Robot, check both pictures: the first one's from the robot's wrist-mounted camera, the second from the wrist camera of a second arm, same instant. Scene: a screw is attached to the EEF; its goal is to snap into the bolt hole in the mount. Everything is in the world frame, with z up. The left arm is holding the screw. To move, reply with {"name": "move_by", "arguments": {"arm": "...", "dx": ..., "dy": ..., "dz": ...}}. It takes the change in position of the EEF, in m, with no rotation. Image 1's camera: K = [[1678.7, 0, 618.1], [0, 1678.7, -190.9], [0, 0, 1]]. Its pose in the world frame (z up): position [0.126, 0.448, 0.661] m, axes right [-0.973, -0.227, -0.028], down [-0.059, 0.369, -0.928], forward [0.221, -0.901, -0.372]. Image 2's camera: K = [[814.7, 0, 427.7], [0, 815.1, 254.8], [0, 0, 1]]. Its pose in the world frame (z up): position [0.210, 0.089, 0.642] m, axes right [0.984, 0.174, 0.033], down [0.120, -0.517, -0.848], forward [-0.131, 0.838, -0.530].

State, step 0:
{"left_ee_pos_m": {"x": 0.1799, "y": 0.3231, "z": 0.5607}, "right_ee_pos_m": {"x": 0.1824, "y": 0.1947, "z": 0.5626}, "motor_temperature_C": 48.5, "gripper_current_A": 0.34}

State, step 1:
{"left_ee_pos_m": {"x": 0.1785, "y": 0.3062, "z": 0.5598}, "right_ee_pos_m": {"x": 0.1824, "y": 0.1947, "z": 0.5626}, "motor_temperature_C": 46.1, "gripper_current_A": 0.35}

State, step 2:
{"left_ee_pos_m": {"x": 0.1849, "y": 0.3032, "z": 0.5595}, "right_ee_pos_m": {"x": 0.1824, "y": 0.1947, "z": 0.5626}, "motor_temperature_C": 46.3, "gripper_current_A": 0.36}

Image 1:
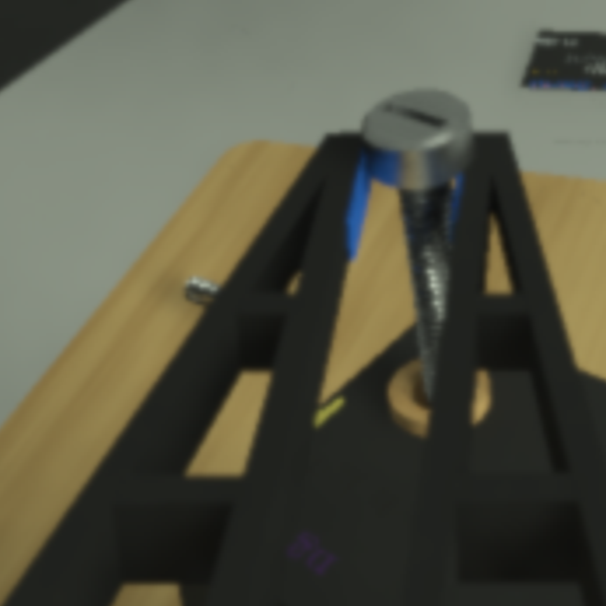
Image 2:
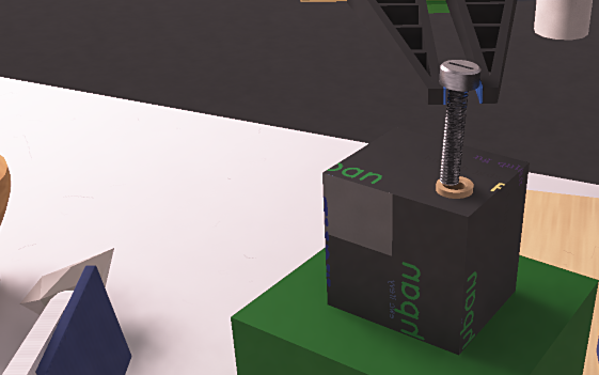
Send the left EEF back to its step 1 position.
{"name": "move_by", "arguments": {"arm": "left", "dx": -0.0064, "dy": 0.0030, "dz": 0.0003}}
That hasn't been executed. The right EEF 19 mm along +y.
{"name": "move_by", "arguments": {"arm": "right", "dx": 0.0000, "dy": 0.0190, "dz": 0.0000}}
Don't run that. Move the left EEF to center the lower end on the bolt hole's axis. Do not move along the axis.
{"name": "move_by", "arguments": {"arm": "left", "dx": 0.0018, "dy": -0.0006, "dz": 0.0000}}
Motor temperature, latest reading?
46.3 C
